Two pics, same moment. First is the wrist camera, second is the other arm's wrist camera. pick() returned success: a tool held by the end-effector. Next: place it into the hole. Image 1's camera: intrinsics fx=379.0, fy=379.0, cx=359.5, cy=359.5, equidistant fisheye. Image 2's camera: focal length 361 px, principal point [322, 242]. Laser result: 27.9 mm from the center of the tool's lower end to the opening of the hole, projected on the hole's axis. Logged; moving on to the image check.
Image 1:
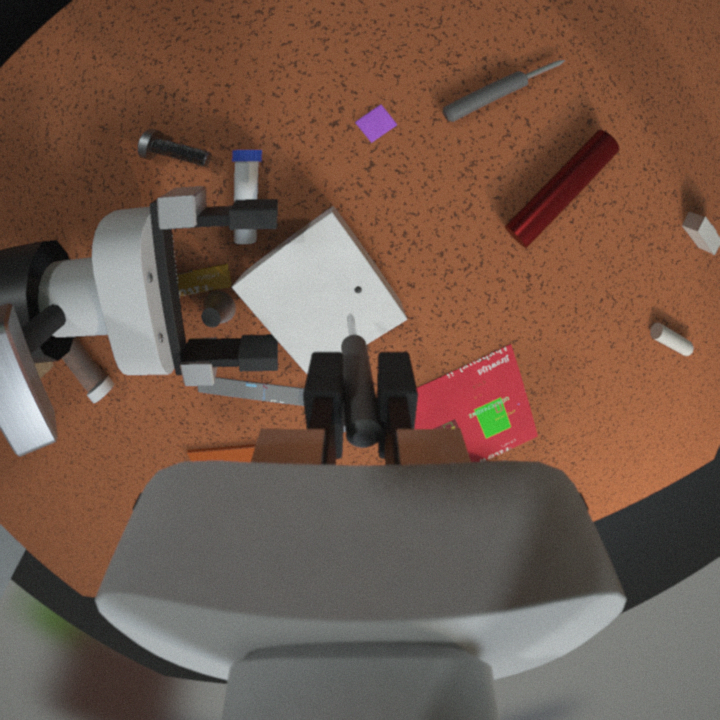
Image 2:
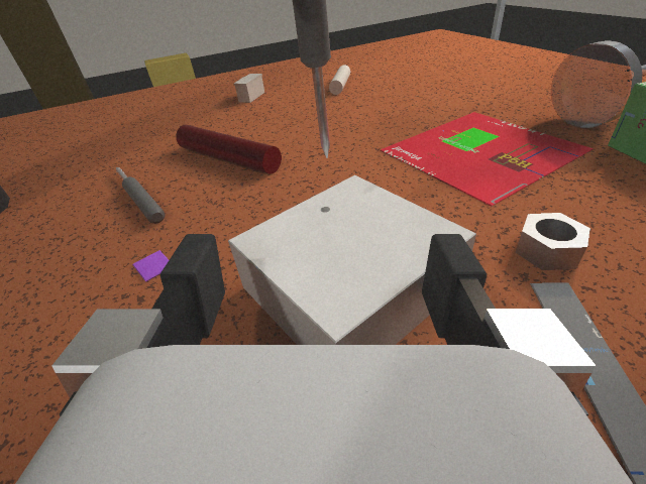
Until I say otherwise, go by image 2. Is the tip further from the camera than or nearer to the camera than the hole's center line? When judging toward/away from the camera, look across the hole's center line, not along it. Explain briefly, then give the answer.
Image 2: tip at [327, 157], hole at [325, 209]
Image 1: tip at [350, 313], hole at [358, 289]
Let g be the gap along the axis, d the offset away from image 2's camera, and s the offset to the right in image 2
s ≈ 2.8 mm
In image 2 it looks 20.4 mm out along the axis: 0.82 g + 0.57 d - 0.01 s = 20.4
In image 1 it looks -4.9 mm across the axis (right is positive): 0.99 d - 0.13 s = -4.9
Solving: g = 28.1 mm, d = -4.6 mm
Final answer: Nearer
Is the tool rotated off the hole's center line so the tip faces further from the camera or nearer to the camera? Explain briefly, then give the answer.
If it were straight, the tool would be seen about 63° from end-on
It's seen about 65° from end-on
Its back end leans 65 - 63 = 2° further from the camera, so its tip points nearer to the camera
Final answer: Nearer
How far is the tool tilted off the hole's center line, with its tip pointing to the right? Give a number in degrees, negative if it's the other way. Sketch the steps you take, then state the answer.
Tip at [327, 157]
50 mm back along its center line: [310, 11]
If it were straight, that would be at [314, 11]
The difference has a component of 3.7 px to the left
At about 3.19 px/mm, that's 3.7 / 3.19 = 1.2 mm
Its back end leans asin(1.2 / 50) = 1° that way, so its tip points to the right
Final answer: 1
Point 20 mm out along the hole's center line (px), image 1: [359, 302]
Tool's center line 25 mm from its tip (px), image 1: [352, 334]
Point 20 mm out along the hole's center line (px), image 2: [321, 170]
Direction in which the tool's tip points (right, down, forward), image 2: [0.11, 0.78, 0.61]
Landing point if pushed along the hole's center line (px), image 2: [332, 214]
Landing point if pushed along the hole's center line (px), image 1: [349, 294]
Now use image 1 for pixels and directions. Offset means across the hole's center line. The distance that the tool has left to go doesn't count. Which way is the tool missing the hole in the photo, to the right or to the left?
It's missing it to the left.
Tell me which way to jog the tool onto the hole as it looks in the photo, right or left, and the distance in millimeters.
Right, 4.8 millimeters
